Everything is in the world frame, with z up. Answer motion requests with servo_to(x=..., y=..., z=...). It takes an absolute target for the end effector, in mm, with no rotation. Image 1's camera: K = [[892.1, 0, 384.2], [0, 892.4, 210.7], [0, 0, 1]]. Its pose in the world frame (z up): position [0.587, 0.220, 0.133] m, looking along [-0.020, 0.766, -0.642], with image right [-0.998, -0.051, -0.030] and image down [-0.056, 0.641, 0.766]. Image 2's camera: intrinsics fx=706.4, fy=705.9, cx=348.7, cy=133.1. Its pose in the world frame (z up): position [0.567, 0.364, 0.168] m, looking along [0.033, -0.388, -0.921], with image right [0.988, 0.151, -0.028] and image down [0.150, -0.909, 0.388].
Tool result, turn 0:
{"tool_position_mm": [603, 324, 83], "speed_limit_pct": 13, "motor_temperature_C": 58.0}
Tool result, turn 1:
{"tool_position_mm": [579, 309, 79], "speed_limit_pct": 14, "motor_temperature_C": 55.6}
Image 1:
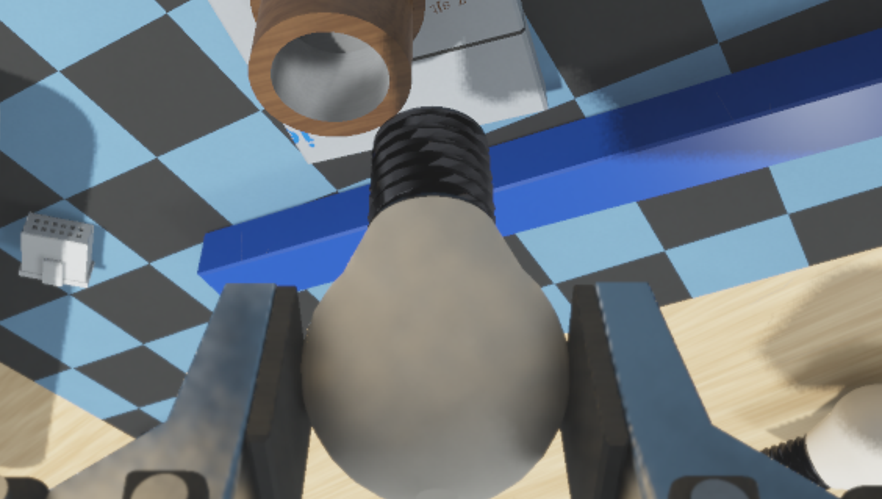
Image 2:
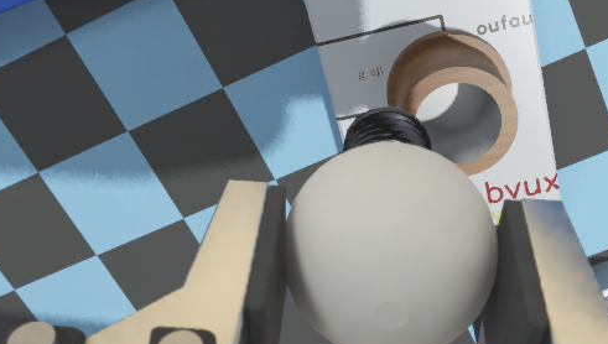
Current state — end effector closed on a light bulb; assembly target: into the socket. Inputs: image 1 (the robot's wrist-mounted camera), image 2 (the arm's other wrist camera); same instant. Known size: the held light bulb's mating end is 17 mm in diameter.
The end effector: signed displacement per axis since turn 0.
[-24, -15, -4]
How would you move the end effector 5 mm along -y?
servo_to(x=579, y=304, z=79)
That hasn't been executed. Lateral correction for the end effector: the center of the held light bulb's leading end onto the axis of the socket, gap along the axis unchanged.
servo_to(x=594, y=310, z=79)
